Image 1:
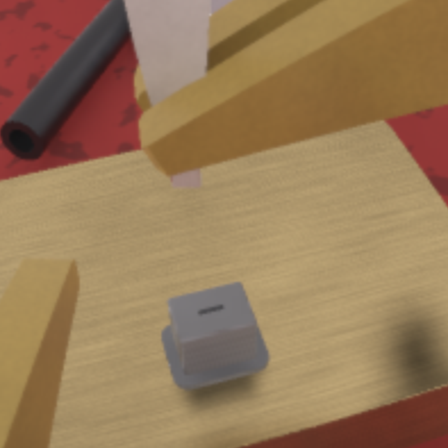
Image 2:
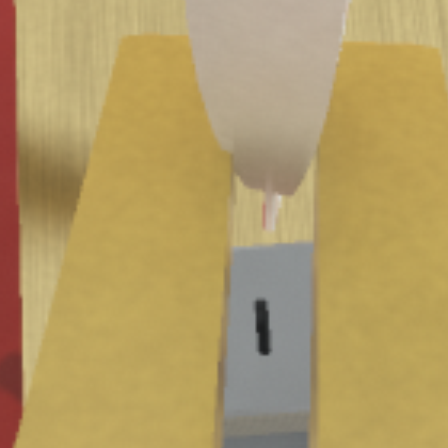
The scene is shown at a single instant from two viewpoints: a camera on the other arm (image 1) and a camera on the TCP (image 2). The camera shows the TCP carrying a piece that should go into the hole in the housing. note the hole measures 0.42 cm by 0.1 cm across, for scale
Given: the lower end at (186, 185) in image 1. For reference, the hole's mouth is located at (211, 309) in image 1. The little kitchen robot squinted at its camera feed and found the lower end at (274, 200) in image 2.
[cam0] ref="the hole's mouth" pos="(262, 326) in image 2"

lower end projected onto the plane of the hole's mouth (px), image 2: (269, 302)

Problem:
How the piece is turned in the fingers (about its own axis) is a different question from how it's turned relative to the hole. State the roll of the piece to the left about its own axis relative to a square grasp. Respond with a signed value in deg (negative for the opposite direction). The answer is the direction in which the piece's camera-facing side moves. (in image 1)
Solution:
10
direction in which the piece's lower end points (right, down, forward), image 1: [0.01, 0.69, 0.72]
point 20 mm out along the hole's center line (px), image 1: (203, 221)
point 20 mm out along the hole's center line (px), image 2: (265, 258)
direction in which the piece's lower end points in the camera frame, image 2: [0.01, 0.41, 0.91]

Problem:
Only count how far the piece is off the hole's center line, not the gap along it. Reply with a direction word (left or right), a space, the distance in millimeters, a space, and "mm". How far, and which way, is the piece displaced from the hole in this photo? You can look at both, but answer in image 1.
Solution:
left 1.9 mm

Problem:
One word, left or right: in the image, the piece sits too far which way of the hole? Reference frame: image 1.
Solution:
left

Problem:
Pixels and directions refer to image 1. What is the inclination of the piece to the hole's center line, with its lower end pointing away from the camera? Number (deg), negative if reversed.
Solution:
0
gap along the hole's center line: 26.6 mm
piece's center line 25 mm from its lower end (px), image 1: (171, 23)

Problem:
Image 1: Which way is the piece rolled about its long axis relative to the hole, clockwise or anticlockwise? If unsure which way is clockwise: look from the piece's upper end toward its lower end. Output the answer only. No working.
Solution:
clockwise

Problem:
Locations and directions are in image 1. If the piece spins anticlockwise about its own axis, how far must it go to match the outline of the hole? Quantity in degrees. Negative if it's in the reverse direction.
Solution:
16
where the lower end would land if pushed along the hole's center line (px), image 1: (199, 309)

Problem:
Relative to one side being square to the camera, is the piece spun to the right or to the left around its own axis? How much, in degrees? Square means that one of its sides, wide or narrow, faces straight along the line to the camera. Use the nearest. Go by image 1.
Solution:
left, 7 deg
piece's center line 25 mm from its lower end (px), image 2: (282, 47)

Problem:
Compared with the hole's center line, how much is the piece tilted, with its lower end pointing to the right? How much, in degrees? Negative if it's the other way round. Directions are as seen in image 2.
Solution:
0
